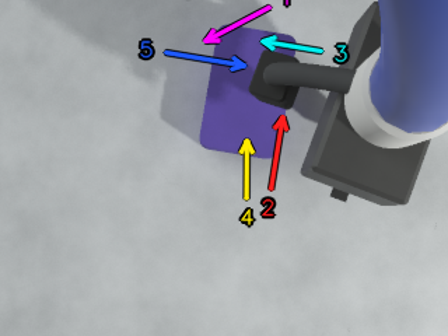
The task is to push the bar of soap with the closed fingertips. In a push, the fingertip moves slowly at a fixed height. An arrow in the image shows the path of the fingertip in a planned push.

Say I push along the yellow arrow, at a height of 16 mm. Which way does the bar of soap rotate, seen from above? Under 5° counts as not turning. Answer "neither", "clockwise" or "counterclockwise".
neither
